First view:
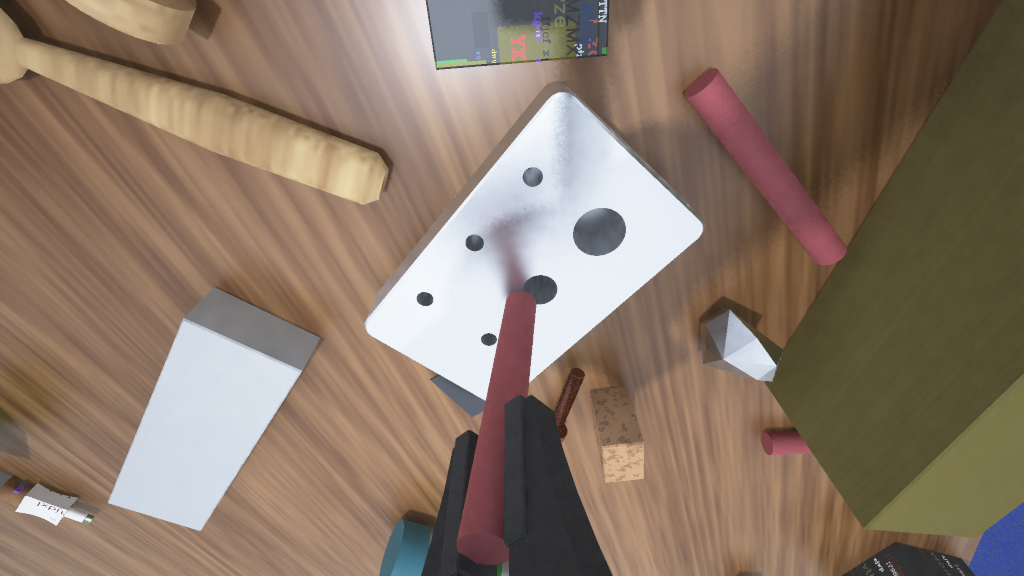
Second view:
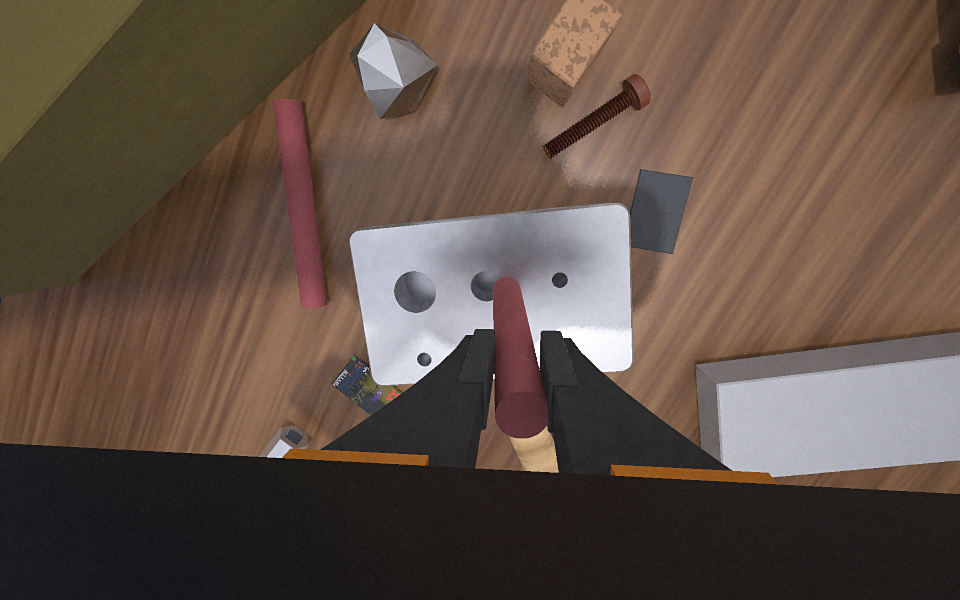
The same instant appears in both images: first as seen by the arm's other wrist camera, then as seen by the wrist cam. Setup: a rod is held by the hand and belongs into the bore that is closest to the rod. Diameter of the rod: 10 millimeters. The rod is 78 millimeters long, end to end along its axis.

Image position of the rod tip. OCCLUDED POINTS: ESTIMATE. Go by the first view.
(521, 304)
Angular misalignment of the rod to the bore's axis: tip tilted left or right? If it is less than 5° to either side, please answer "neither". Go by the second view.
neither
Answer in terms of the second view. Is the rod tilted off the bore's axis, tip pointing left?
Yes
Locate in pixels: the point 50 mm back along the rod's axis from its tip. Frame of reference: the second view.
(514, 350)
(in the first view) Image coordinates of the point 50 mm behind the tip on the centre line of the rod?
(503, 424)
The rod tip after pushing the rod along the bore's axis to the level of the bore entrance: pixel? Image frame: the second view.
(506, 289)
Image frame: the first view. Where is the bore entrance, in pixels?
(540, 290)
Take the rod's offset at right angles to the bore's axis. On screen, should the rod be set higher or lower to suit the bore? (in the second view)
higher
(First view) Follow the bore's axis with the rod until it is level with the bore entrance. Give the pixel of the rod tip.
(520, 301)
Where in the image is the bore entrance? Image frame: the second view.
(486, 286)
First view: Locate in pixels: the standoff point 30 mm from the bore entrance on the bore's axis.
(547, 351)
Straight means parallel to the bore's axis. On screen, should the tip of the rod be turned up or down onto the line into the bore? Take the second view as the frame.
down
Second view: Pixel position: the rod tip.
(506, 290)
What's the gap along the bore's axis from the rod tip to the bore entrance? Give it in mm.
1 mm
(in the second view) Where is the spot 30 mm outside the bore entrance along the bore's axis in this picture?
(478, 306)
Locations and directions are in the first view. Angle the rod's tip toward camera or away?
toward
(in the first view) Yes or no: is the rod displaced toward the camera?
No
